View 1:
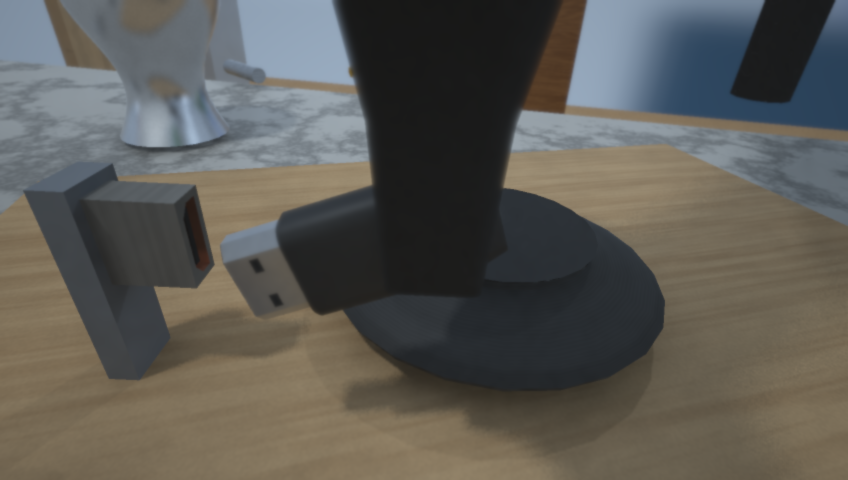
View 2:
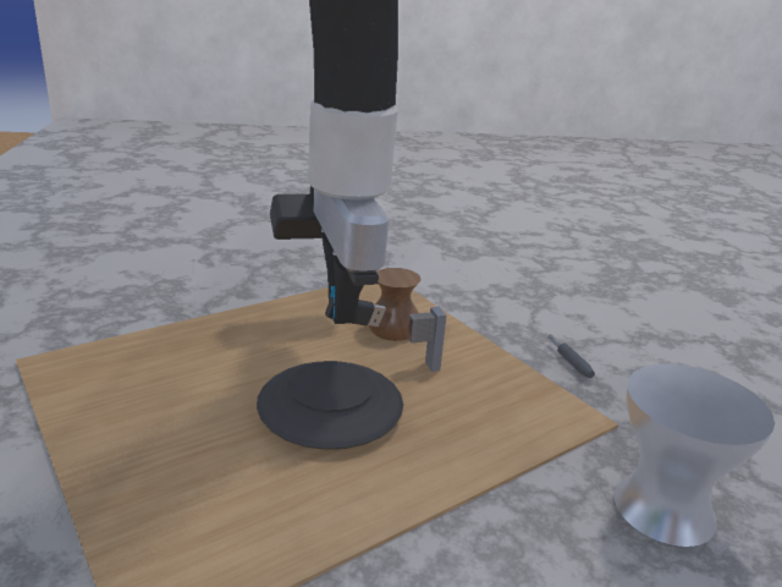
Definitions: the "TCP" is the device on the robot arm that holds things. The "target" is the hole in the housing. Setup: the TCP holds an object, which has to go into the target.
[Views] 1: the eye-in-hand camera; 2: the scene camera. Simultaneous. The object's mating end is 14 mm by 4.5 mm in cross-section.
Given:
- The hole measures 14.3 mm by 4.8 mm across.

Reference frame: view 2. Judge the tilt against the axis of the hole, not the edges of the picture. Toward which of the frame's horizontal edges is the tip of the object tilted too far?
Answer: Toward the bottom edge
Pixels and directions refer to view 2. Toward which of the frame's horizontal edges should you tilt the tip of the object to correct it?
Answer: Toward the top edge
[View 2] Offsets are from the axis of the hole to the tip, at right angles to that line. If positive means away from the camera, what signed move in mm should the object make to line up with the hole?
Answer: -13 mm
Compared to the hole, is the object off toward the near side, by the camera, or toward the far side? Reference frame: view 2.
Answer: Toward the far side, 13 mm.
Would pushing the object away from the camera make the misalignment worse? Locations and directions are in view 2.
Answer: Yes
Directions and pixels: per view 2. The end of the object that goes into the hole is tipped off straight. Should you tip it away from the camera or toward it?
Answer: toward
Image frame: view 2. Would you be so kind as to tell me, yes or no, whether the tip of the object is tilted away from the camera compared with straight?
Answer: Yes
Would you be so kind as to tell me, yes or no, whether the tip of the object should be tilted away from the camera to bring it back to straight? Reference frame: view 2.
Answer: No
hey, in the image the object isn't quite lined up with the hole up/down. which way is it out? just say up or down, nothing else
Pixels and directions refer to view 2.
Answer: up
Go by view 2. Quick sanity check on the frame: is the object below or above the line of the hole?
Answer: Above
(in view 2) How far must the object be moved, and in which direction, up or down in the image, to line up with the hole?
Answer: 10 mm down
